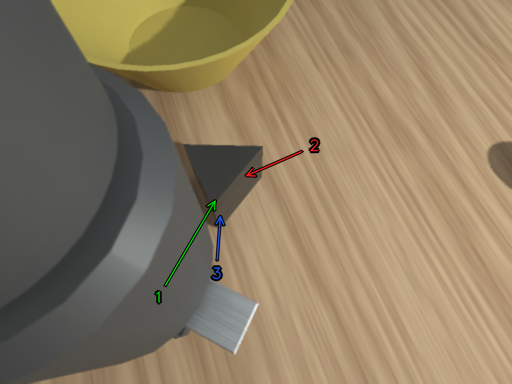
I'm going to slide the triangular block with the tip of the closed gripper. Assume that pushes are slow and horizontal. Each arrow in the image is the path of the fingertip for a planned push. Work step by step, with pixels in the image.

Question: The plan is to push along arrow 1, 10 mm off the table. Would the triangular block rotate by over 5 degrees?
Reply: Center of mass: [222, 180]
Path: [165, 285] to [214, 201]
The line of the push goes through the center of mass.
The fingertip meets that side 37° from head-on, so it slides along it, and the force ends up right of the center of mass.
That turns it counterclockwise.
Answer: Yes
